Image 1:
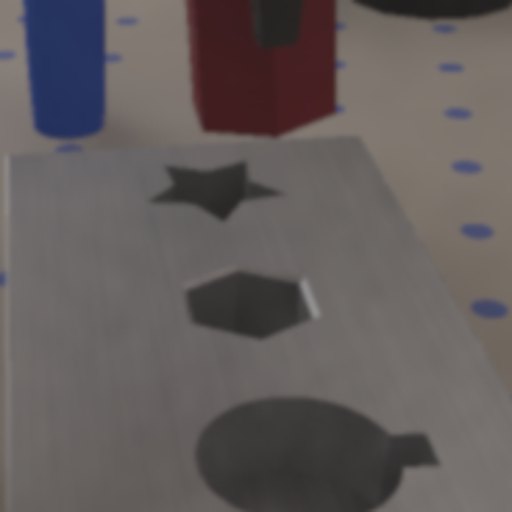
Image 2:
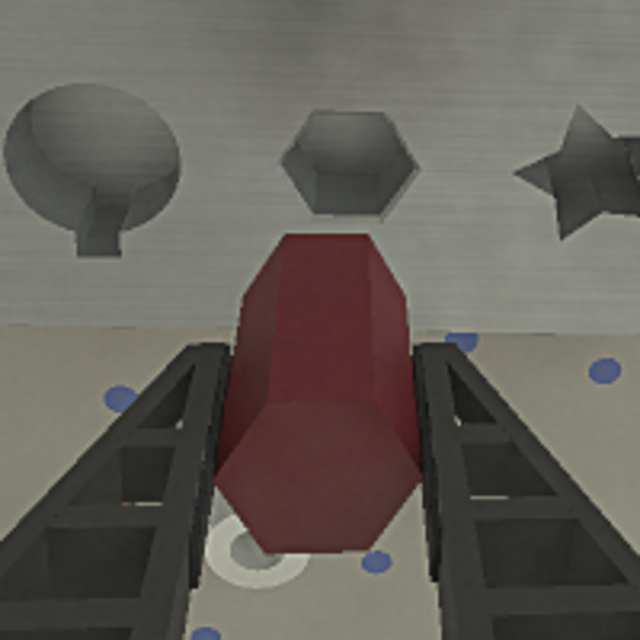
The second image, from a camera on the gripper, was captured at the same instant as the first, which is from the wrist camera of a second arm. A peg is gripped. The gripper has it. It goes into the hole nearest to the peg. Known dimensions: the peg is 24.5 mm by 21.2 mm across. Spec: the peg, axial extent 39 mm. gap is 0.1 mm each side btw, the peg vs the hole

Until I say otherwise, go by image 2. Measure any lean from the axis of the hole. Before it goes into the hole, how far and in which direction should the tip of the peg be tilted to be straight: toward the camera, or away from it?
5° toward the camera
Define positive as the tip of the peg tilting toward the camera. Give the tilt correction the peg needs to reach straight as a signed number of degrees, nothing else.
5
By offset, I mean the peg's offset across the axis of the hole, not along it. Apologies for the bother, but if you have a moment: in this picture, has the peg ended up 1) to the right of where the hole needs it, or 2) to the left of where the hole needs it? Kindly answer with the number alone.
2
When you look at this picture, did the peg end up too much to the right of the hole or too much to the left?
left
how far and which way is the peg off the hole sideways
3 mm left
